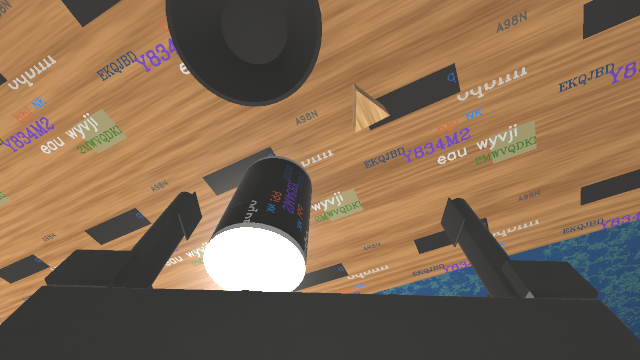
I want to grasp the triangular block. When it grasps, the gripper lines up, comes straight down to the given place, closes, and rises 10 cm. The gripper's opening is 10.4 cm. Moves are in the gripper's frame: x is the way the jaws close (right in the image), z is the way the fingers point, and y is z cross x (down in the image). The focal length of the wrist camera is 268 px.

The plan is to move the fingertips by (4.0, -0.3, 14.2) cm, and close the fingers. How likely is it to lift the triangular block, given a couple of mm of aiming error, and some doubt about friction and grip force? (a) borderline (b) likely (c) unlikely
b
